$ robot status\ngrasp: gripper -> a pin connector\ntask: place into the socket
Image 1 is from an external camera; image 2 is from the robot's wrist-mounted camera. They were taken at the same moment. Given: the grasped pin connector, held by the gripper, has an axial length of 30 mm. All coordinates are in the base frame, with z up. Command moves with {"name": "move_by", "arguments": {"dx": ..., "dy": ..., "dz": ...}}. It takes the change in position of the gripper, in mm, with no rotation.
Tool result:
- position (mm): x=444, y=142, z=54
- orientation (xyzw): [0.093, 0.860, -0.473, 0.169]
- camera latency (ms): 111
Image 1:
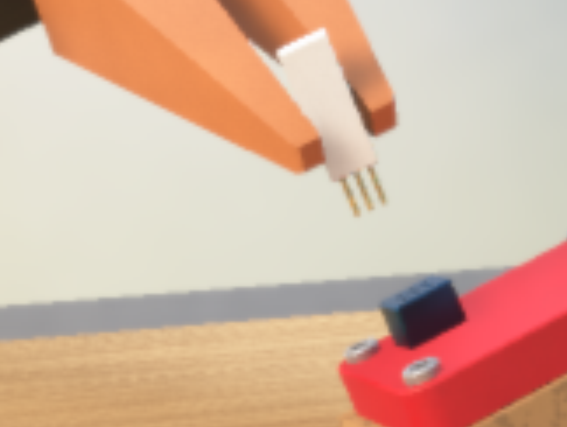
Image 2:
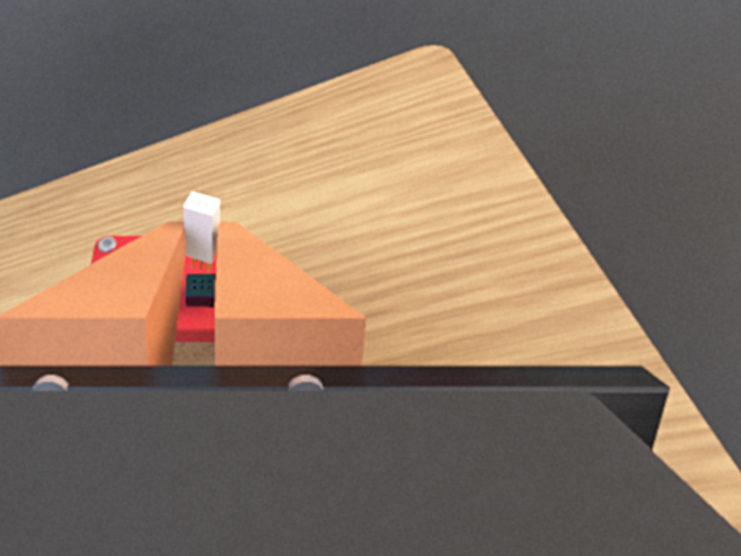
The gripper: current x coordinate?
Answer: 444 mm

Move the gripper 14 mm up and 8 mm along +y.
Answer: {"name": "move_by", "arguments": {"dx": 0, "dy": 8, "dz": 14}}

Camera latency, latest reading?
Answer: 111 ms
